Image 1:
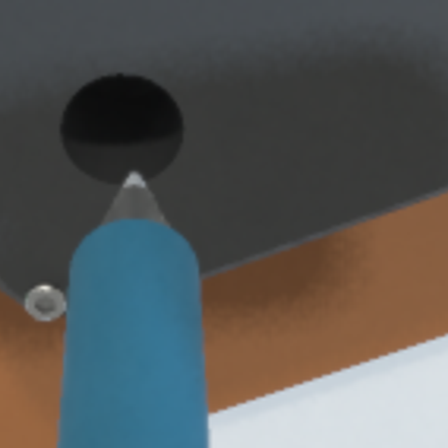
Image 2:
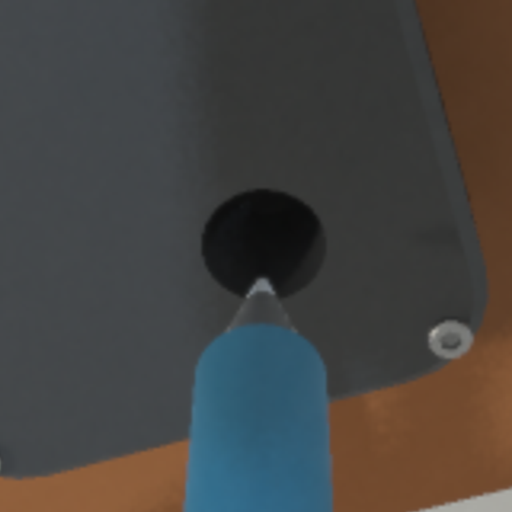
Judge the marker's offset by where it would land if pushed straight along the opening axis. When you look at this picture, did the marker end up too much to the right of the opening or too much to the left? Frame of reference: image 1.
right
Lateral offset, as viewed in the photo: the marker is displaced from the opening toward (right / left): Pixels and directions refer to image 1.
Right
